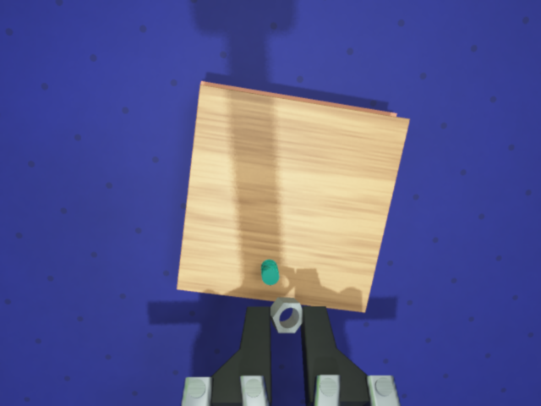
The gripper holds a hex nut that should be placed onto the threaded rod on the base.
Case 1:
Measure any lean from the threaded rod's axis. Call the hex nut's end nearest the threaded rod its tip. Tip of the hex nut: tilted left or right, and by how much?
Left by 17°
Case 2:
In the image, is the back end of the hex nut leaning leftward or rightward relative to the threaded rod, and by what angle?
Rightward, 17°
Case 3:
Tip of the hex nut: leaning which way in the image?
Left
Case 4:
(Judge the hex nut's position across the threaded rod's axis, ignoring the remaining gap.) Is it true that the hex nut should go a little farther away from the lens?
No
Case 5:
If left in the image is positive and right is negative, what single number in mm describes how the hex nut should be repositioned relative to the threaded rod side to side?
+2.3 mm
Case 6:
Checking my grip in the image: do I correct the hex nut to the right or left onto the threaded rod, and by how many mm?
Left, 2.3 mm
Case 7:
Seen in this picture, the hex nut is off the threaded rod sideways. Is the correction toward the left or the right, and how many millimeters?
Toward the left, 2.3 mm
